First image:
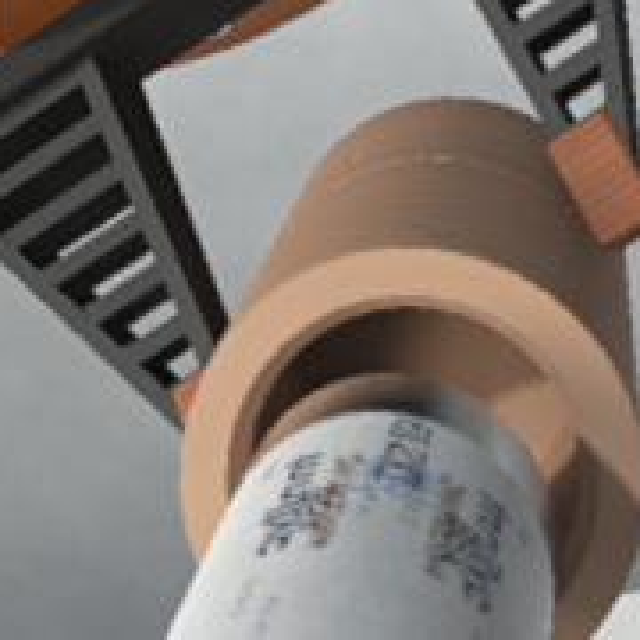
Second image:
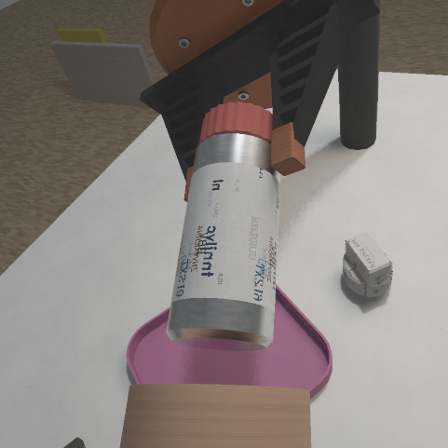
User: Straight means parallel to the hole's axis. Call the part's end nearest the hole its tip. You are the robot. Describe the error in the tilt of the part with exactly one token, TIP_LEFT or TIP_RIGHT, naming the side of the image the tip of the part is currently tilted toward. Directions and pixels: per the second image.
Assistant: TIP_LEFT
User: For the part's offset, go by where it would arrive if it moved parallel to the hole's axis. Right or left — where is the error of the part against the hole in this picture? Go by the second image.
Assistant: Left
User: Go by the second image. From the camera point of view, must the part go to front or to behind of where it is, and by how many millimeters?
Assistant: To behind, 1.6 mm
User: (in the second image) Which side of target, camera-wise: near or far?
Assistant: Near.
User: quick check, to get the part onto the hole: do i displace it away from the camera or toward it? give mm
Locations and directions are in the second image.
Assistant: away from the camera, 1.6 mm
